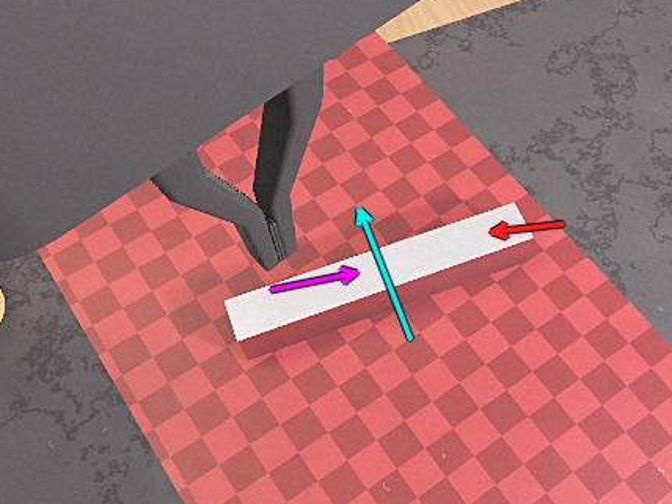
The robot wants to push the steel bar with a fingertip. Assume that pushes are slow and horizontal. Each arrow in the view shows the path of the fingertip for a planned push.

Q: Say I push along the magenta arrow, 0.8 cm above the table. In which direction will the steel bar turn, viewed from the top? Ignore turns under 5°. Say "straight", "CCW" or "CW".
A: straight
